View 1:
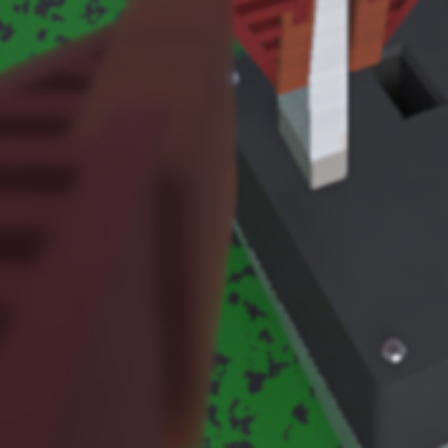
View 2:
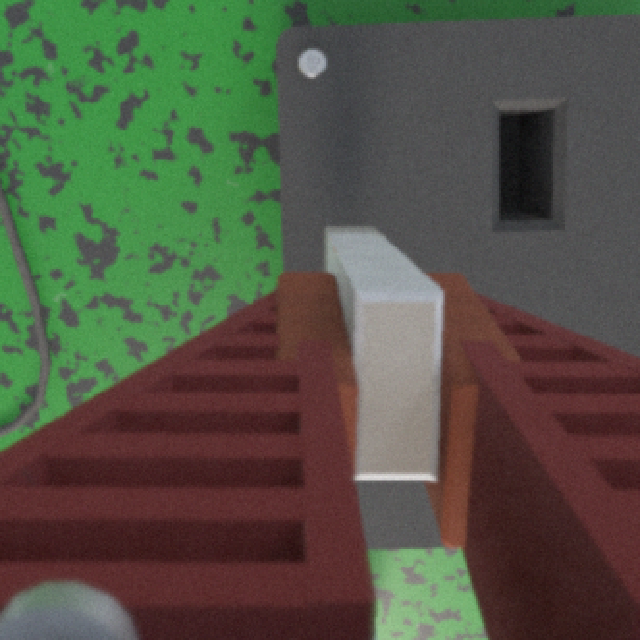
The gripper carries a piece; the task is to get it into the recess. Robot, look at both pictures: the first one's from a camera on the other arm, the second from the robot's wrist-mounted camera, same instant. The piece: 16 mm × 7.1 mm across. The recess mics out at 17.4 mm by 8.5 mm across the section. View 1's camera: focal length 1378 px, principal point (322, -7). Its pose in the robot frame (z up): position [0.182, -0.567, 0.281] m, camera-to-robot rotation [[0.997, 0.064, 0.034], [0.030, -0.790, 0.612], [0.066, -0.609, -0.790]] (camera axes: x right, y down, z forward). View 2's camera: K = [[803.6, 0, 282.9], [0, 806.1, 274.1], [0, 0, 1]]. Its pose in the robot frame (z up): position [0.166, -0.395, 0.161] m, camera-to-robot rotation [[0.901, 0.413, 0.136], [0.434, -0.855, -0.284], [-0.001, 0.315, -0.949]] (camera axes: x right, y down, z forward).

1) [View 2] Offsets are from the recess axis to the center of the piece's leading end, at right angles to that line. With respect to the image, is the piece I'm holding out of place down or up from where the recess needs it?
down
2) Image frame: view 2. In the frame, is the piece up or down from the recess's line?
It's down from the line in the frame.
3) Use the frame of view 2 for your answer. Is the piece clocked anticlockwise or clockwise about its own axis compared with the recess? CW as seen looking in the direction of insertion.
clockwise
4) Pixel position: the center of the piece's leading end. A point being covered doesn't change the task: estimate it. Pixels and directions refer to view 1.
(312, 156)
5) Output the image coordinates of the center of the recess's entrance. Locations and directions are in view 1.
(402, 80)
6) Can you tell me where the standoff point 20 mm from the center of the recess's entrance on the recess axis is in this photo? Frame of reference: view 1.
(405, 14)
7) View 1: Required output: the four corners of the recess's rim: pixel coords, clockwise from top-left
(366, 61), (400, 48), (439, 101), (404, 114)
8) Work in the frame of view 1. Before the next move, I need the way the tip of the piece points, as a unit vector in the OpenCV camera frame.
[0.01, 0.72, 0.69]
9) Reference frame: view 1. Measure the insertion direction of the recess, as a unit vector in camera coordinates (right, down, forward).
[0.01, 0.72, 0.69]
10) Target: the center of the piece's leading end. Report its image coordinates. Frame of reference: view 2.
(348, 280)
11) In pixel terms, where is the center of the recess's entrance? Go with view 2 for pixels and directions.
(529, 166)
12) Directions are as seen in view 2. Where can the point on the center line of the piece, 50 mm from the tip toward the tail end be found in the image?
(388, 370)
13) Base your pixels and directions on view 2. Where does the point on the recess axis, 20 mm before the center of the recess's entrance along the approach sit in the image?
(573, 168)
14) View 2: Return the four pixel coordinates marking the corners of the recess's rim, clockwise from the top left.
(502, 109), (557, 108), (555, 220), (501, 222)
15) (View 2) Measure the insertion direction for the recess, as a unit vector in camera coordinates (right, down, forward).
[0.01, -0.15, 0.99]
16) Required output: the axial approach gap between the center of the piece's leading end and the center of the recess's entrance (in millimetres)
7.7 mm
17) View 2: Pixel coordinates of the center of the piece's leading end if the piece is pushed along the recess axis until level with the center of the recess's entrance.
(344, 272)
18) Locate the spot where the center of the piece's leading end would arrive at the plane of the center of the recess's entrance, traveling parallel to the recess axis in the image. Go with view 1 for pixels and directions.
(313, 180)
